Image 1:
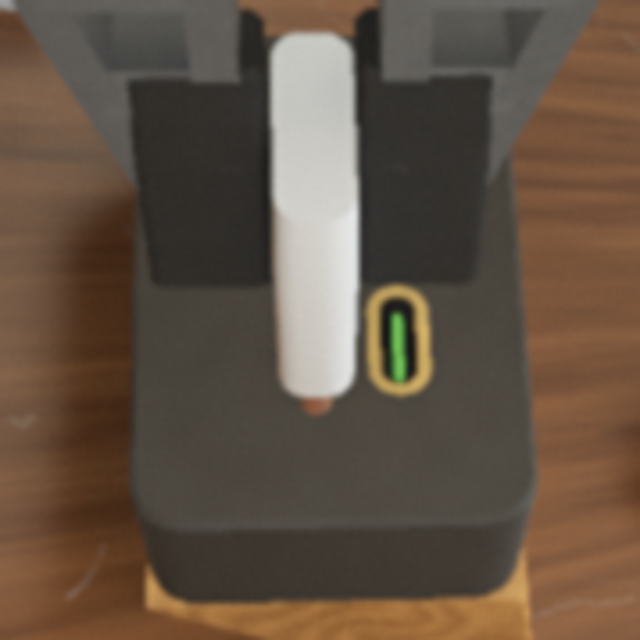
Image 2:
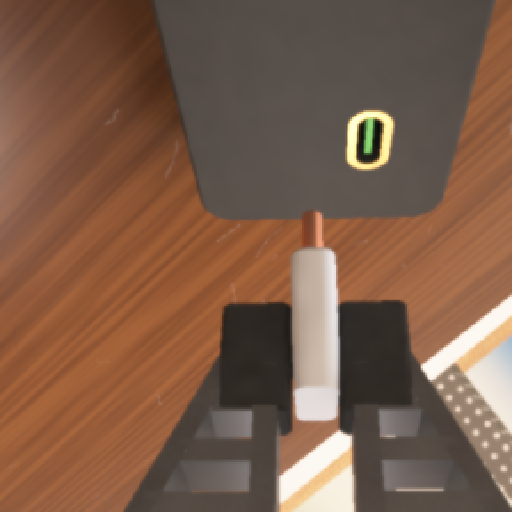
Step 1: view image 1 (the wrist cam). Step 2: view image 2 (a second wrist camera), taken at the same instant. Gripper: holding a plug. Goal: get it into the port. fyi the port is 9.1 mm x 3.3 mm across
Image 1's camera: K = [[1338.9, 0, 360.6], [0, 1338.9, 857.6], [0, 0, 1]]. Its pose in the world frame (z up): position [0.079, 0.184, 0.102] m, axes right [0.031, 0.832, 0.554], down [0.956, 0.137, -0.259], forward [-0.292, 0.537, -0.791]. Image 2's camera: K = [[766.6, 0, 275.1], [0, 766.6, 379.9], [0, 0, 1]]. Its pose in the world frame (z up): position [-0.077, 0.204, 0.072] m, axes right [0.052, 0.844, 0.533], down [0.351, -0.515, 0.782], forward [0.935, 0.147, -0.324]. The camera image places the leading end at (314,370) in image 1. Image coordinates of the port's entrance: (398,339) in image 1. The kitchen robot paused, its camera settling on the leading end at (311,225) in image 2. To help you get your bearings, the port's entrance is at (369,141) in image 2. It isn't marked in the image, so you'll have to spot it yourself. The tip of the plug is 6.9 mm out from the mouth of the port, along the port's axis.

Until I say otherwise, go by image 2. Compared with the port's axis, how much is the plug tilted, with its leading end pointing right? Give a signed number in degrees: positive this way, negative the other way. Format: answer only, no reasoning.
-0.9
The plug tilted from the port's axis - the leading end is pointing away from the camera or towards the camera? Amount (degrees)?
towards, 1.8°
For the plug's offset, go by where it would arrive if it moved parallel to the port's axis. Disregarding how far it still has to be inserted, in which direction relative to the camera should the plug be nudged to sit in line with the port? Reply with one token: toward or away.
toward
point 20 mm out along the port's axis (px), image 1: (409,155)
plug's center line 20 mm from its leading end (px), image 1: (313,181)
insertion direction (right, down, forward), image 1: [-0.01, 0.29, 0.96]
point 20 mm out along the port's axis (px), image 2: (374,285)
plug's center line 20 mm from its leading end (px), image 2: (315,369)
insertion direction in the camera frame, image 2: [0.01, -0.94, 0.35]
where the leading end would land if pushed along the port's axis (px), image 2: (311,181)
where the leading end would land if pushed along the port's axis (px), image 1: (316,422)
